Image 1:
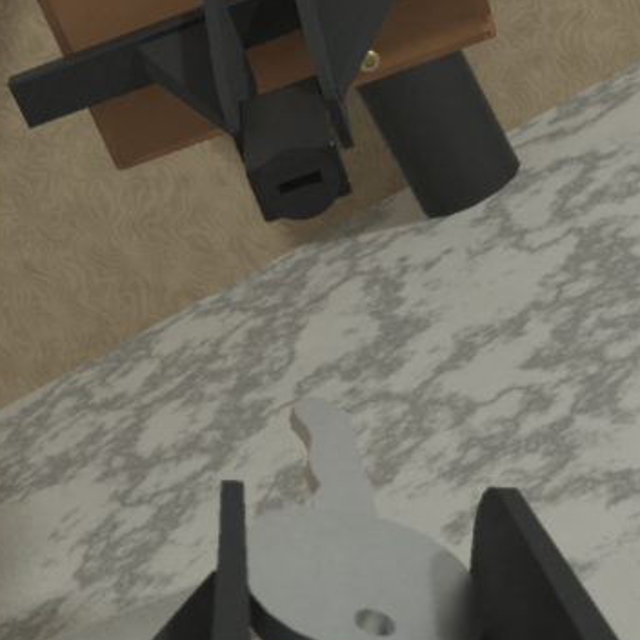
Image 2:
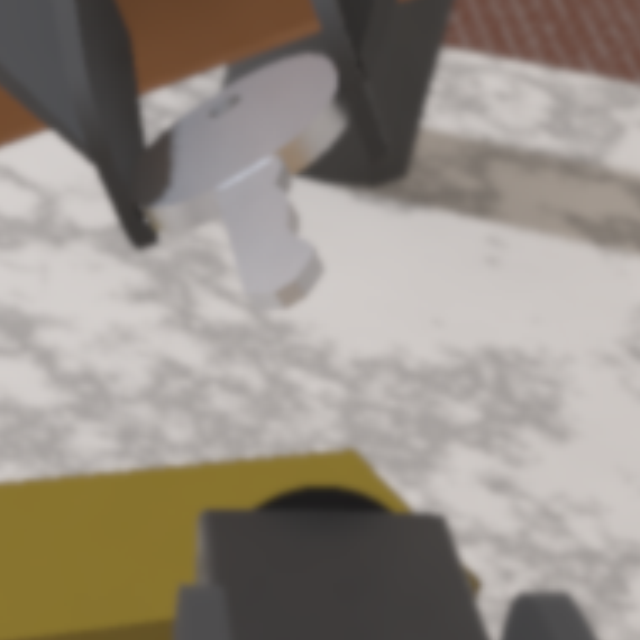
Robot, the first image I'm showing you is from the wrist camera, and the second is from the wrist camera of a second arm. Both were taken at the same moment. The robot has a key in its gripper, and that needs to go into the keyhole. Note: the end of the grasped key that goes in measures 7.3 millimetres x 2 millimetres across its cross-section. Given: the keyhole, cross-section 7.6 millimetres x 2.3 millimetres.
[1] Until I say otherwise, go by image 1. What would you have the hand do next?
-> Swing the key's tail end 2° left and 8° away from the camera, pivoting on its leading end. Roll it 34° counterclockwise, as seen from its tail end. Shift the key 3 mm right. Then push it straight in.
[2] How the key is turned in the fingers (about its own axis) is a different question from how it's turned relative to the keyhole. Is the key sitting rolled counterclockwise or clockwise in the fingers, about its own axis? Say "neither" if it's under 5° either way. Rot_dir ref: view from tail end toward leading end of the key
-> Clockwise
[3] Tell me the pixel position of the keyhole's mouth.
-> (299,184)
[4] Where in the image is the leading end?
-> (315,404)
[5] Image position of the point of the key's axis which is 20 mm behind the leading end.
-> (335,487)
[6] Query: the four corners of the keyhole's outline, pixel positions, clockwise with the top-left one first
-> (275,185), (319,170), (323,182), (280,197)
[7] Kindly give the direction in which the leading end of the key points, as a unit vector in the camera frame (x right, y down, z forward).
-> [-0.11, -0.41, 0.91]
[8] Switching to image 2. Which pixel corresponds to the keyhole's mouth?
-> (319,585)
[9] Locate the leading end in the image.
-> (290,294)
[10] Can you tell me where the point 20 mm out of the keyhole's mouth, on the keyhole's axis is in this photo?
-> (295,473)
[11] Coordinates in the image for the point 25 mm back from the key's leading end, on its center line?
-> (256,191)
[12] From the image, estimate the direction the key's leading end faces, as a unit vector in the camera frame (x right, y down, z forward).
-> [0.13, 0.41, -0.90]
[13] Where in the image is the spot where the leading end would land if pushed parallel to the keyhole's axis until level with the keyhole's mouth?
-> (364,572)
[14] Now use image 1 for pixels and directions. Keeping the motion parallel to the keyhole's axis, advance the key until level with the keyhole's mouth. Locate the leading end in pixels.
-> (282,184)
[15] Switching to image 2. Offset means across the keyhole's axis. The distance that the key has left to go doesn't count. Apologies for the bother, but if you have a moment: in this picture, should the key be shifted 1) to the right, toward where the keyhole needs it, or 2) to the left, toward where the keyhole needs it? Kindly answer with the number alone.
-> 2
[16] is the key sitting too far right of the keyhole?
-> yes
